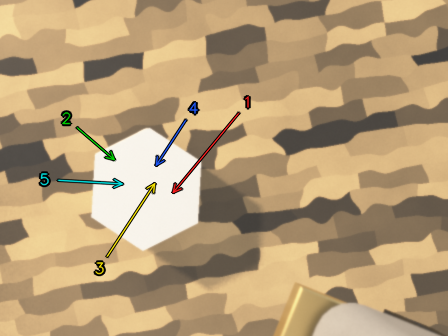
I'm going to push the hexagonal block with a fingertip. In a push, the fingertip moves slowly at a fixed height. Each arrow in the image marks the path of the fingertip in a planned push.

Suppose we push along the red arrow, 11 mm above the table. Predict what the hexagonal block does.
It slides, and turns clockwise by about 15° (seen from above).
